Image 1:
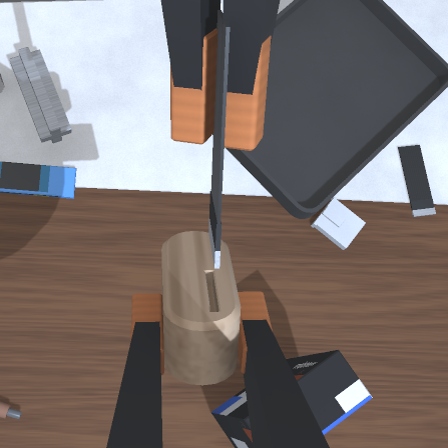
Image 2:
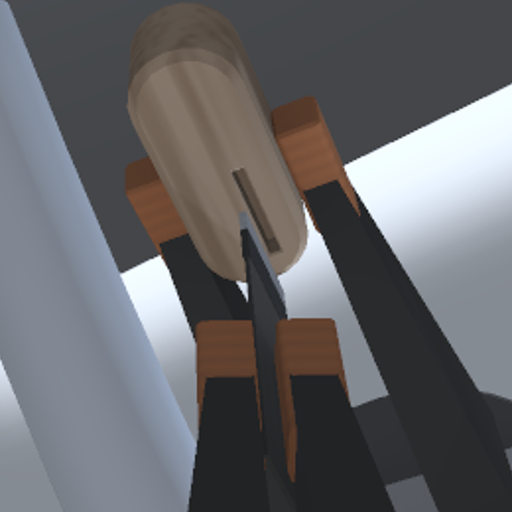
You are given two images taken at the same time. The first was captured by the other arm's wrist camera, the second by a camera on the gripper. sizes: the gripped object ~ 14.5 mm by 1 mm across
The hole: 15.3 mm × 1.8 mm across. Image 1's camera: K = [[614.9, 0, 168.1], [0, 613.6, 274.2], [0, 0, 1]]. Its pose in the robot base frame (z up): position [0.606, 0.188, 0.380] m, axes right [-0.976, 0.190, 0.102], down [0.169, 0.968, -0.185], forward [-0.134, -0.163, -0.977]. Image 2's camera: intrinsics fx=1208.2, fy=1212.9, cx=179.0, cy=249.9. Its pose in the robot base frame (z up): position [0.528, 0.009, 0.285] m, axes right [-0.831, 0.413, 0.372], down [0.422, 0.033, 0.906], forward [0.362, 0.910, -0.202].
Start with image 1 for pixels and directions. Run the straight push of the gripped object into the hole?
Yes. It's lined up and straight, so slide it straight in.
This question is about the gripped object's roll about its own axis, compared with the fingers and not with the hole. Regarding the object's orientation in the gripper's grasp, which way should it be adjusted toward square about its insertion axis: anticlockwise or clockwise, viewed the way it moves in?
Clockwise
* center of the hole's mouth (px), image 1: [211, 289]
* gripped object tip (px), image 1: [213, 249]
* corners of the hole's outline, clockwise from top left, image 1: [205, 270], [213, 270], [219, 310], [210, 311]
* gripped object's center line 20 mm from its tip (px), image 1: [217, 159]
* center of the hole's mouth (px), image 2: [256, 212]
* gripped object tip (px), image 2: [261, 253]
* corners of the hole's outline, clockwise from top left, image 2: [231, 173], [243, 168], [281, 251], [270, 255]
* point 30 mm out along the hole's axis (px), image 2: [272, 347]
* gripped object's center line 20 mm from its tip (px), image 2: [272, 347]
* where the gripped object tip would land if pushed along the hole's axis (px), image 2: [257, 212]
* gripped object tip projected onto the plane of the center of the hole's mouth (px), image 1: [212, 289]
